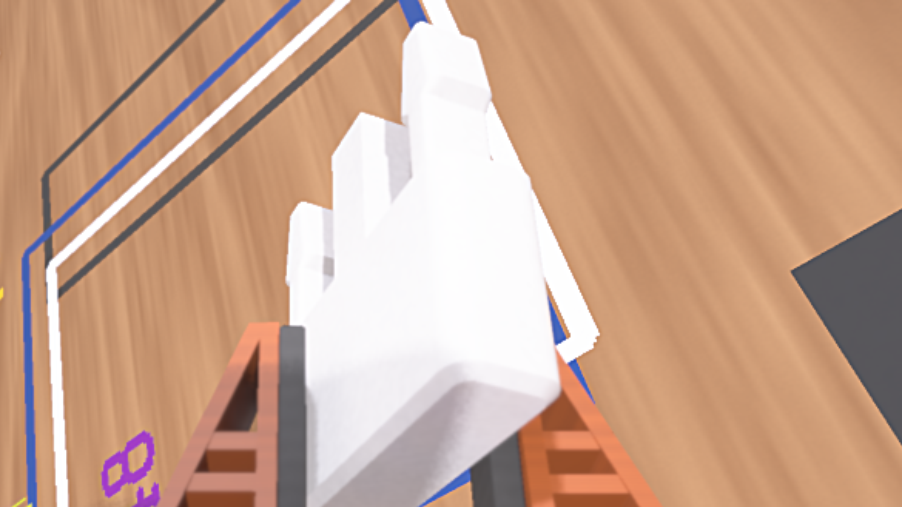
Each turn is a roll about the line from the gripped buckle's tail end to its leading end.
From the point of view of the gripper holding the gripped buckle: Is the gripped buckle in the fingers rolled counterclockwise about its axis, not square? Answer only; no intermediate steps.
No
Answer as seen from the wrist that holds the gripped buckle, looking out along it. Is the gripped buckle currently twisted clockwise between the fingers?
Yes
